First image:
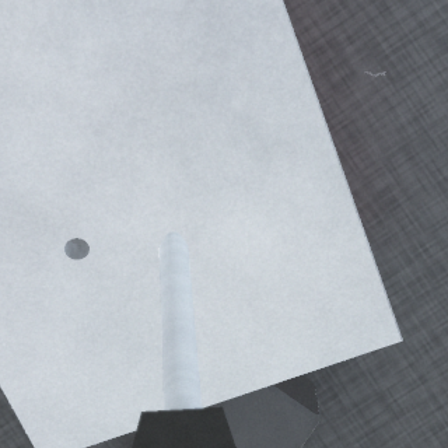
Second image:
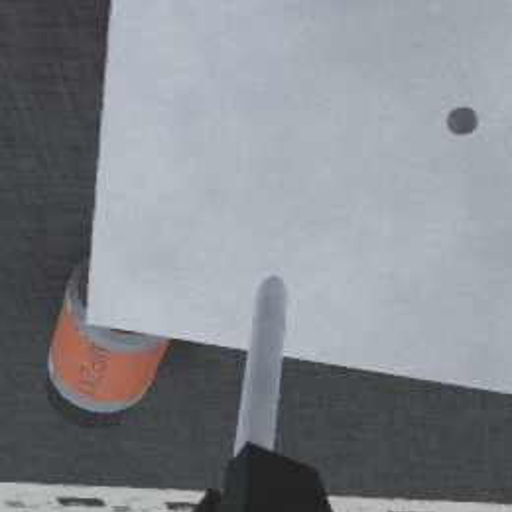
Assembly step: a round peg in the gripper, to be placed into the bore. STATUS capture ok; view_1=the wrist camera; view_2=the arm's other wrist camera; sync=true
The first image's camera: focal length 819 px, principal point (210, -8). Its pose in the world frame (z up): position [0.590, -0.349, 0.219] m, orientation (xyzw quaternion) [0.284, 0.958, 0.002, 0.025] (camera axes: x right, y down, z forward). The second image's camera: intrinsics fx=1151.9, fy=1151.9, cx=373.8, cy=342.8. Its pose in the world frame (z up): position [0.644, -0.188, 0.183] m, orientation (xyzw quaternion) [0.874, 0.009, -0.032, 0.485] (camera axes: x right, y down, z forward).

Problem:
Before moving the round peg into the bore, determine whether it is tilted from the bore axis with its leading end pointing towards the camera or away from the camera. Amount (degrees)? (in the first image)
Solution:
1° towards

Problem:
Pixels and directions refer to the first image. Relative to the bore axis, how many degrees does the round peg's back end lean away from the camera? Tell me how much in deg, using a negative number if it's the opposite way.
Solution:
1

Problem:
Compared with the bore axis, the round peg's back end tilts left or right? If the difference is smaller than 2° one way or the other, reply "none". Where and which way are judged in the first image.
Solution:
none

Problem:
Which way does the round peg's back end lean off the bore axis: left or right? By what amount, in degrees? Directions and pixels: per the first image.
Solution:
1° right

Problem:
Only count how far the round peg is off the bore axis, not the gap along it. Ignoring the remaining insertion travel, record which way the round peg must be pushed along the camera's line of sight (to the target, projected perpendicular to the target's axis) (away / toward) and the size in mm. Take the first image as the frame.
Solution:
Away, 24 mm

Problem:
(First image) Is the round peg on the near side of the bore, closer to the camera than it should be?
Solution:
Yes
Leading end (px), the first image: (173, 238)
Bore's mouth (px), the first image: (76, 249)
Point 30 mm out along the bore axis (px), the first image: (58, 357)
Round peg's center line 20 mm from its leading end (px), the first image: (178, 328)
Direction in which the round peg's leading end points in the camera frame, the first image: [-0.08, -0.32, 0.94]
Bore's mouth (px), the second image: (462, 121)
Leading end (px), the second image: (273, 283)
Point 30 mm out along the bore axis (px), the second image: (475, 233)
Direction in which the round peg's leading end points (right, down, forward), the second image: [0.00, -0.63, 0.78]
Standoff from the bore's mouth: 30 mm
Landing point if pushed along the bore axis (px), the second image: (285, 167)
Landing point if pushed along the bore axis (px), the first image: (171, 146)
